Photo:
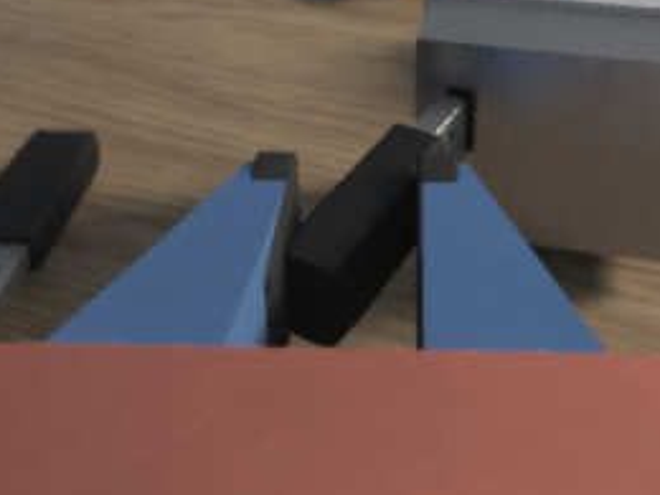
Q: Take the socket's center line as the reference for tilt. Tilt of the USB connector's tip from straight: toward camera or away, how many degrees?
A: Toward, 3.9°

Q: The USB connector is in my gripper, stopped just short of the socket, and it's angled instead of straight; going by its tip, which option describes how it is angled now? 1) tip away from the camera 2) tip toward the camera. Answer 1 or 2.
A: 2

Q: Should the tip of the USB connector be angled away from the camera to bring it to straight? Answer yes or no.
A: yes

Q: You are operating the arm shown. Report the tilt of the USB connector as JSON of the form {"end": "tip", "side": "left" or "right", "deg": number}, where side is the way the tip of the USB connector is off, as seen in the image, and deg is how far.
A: {"end": "tip", "side": "right", "deg": 17.0}

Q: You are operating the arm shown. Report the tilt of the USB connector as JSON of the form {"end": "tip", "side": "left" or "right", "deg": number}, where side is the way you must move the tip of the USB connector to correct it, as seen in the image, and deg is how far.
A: {"end": "tip", "side": "left", "deg": 17.0}

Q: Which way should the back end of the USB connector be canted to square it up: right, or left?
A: It should be canted right.

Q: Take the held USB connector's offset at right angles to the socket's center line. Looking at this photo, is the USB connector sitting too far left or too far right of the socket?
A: It's sitting too far left.

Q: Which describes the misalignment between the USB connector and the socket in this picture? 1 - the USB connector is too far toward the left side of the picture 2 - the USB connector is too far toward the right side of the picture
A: 1

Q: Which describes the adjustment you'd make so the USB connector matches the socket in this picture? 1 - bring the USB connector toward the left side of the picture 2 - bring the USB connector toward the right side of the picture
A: 2
